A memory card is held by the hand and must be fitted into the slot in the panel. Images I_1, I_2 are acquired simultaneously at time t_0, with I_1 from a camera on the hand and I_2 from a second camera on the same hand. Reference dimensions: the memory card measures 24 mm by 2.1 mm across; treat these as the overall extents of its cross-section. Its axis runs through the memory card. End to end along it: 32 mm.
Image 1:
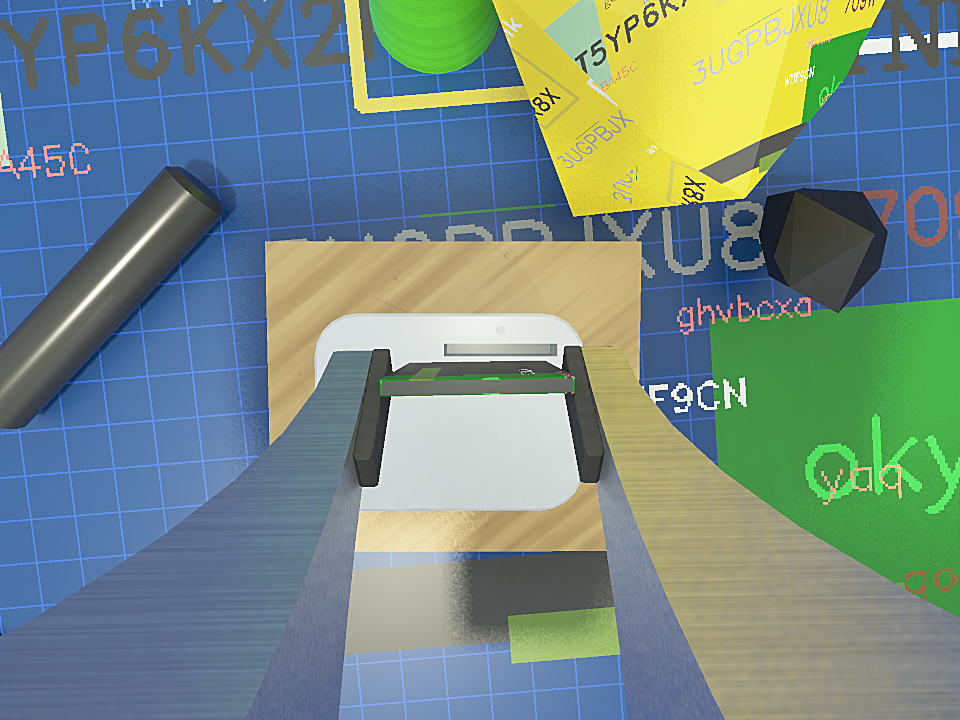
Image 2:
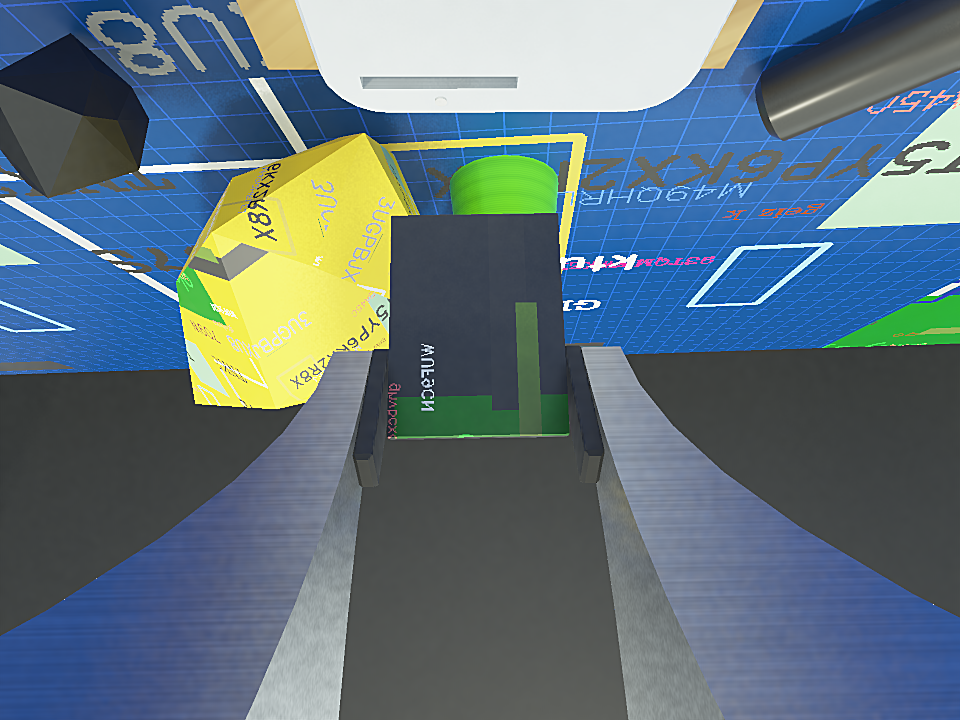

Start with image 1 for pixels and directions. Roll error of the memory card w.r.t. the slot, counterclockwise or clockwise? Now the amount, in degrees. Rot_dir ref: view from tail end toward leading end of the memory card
counterclockwise, 1°

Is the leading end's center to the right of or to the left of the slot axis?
left

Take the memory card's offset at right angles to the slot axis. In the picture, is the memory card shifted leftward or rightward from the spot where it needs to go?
It's shifted leftward.

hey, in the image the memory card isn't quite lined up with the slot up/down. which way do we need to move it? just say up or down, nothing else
up
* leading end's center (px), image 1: (477, 367)
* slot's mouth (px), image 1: (500, 350)
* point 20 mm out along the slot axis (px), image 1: (505, 355)
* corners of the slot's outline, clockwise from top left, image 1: (444, 343), (557, 343), (557, 356), (444, 356)
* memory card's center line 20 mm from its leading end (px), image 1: (477, 377)
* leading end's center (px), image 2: (474, 216)
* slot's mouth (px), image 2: (439, 82)
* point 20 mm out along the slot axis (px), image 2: (439, 197)
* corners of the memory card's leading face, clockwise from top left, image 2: (391, 214), (558, 212), (556, 218), (393, 221)
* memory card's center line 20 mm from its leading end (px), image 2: (477, 350)
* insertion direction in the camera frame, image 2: [-0.02, -0.97, 0.23]
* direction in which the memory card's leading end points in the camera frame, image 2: [-0.02, -0.97, 0.23]
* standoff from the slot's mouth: 24 mm
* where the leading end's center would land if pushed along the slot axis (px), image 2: (472, 73)
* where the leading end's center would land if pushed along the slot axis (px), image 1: (477, 359)
